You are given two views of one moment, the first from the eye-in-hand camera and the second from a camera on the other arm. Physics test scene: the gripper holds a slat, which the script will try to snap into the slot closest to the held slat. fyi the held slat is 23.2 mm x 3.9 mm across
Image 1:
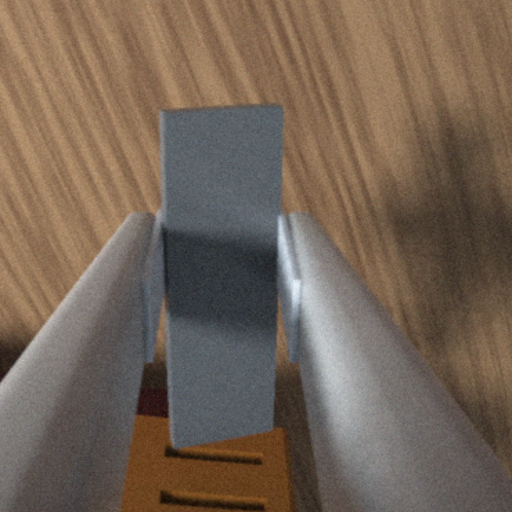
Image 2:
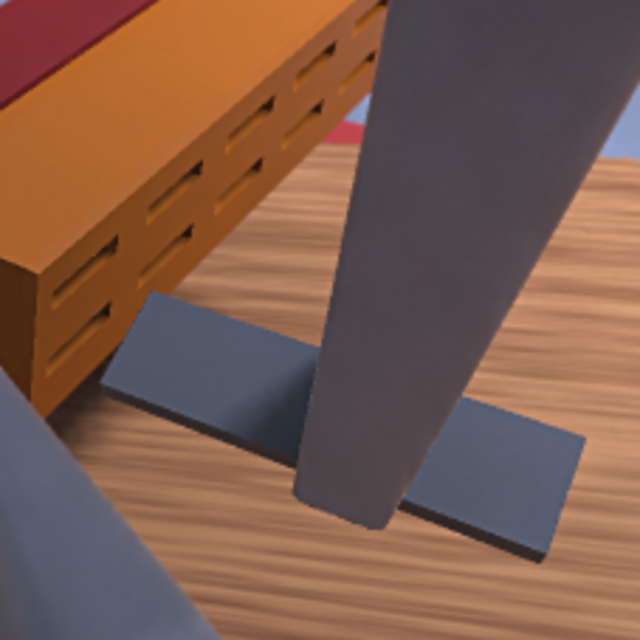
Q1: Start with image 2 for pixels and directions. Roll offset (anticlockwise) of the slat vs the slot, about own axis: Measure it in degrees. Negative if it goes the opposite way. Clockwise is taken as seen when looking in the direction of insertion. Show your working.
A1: Across its tip, its midline runs from (98, 388) to (150, 296)
Matched to the slot, that would run from (99, 375) to (148, 309)
So it's rolled about 18° anticlockwise
So: 18
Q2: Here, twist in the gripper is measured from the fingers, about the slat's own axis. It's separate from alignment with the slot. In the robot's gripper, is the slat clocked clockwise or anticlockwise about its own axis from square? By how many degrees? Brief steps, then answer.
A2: Across its tip, its midline runs from (98, 388) to (150, 296)
Square in the fingers, that would run from (99, 375) to (148, 309)
So it's rolled about 18° anticlockwise
So: Anticlockwise, 18°
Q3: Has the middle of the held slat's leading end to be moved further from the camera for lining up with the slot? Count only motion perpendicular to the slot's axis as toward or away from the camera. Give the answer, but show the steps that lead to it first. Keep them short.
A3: Image 2: tip at (125, 341), slot at (79, 337)
Image 1: tip at (221, 435), slot at (214, 455)
Let g be the gap along the axis, d the offset away from image 2's camera, and s the offset downward in image 2
s ≈ -2.7 mm
In image 2 it looks 7.9 mm out along the axis: 0.93 g + 0.36 d = 7.9
In image 1 it looks 1.1 mm across the axis (right is positive): -0.81 d + 0.59 s = 1.1
Solving: g = 9.8 mm, d = -3.3 mm
So: Yes
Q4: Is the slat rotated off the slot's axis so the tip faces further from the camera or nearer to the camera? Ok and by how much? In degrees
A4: Nearer, 6°
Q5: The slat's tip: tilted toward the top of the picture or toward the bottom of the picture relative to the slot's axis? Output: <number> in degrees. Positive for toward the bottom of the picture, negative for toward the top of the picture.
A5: 2
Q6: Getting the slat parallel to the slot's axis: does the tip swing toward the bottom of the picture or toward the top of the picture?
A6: Up
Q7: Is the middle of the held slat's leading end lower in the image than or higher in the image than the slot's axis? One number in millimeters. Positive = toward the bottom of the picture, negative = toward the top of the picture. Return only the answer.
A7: -2.7
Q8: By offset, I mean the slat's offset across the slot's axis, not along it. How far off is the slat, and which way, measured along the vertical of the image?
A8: 2.7 mm toward the top
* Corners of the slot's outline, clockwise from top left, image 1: (165, 444), (262, 453), (263, 465), (164, 456)
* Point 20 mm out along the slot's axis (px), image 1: (223, 388)
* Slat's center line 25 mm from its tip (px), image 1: (222, 340)
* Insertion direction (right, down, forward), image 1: [-0.11, 0.92, 0.38]
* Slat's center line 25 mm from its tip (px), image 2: (257, 389)
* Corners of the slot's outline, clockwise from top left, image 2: (47, 359), (111, 299), (109, 317), (46, 377)
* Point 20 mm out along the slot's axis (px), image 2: (174, 376)
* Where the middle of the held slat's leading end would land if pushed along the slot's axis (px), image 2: (79, 322)
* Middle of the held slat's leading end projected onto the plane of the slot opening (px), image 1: (217, 467)
